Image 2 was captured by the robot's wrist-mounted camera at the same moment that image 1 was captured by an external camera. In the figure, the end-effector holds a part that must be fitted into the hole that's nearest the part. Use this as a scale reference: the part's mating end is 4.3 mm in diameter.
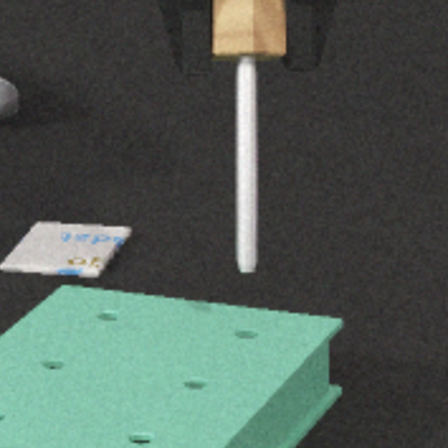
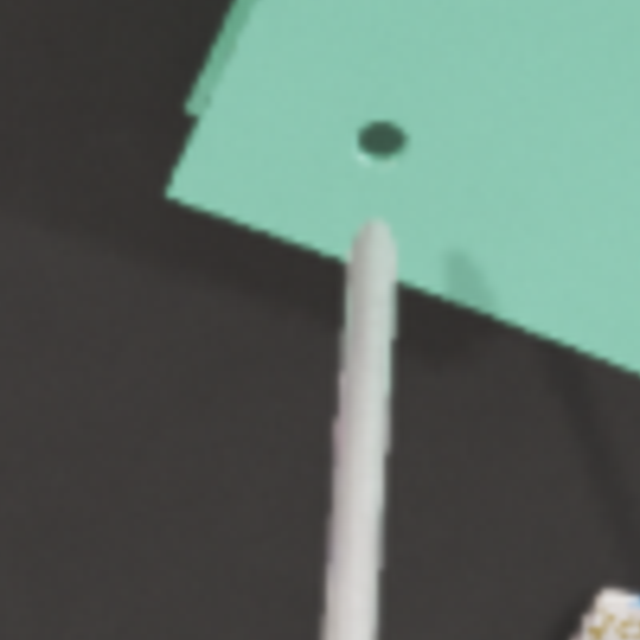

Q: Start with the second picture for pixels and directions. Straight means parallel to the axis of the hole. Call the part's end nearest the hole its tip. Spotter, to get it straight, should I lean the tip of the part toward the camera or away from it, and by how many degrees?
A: Away from the camera, 22°
